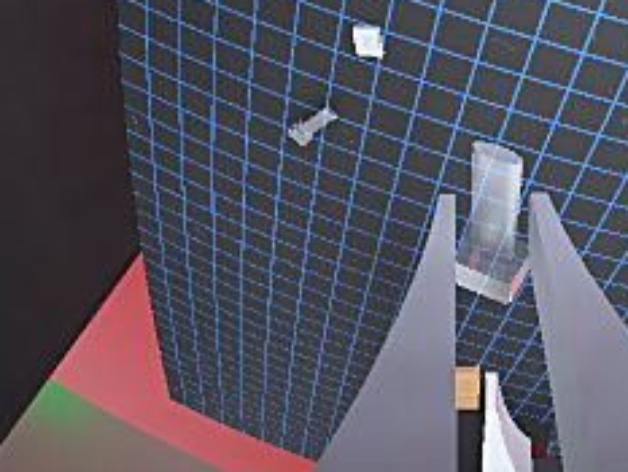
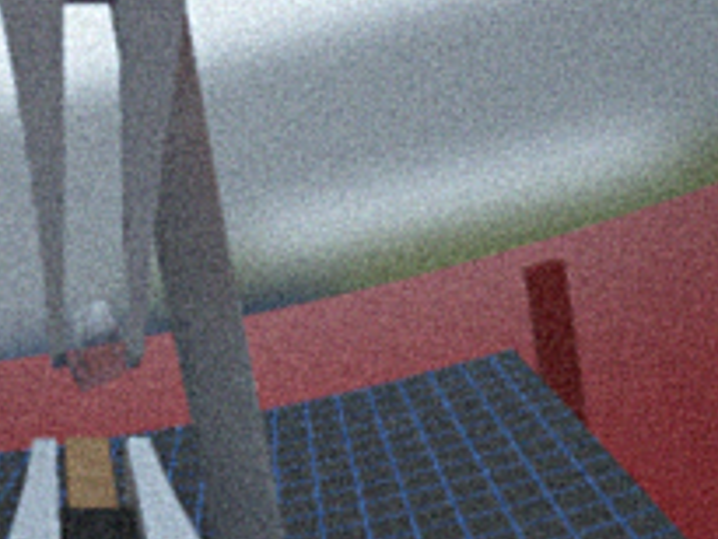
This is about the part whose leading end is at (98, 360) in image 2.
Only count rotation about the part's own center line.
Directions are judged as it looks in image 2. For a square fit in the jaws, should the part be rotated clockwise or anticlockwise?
Clockwise
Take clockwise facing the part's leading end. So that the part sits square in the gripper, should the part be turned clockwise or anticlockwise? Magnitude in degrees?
Clockwise, 28°
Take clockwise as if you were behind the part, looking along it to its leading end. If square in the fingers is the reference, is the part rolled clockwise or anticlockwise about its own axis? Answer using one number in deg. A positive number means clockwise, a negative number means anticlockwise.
+28
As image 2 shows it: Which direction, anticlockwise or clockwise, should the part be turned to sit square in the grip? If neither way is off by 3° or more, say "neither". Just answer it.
Clockwise
